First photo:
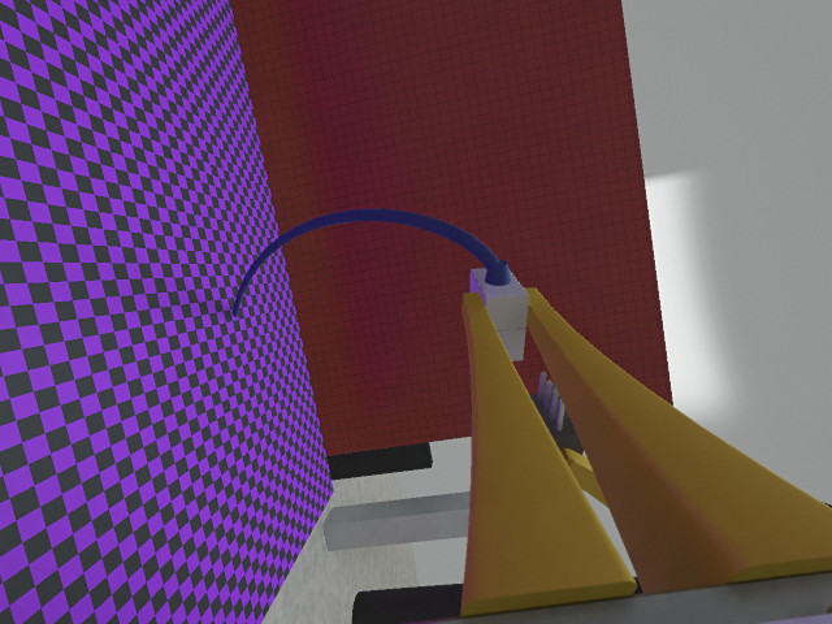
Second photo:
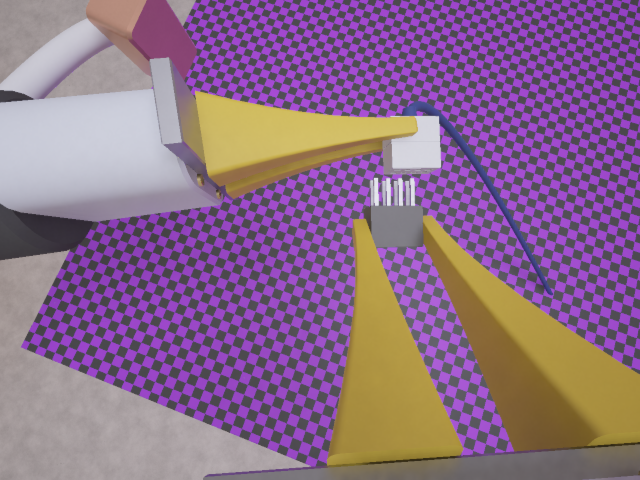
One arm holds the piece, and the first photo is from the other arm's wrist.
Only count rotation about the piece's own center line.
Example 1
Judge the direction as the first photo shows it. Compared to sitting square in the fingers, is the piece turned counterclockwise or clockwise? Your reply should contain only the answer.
counterclockwise
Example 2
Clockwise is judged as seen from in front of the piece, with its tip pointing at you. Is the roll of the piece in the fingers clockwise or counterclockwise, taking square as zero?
counterclockwise
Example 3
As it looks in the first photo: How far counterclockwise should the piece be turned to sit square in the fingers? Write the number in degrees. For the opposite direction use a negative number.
-5
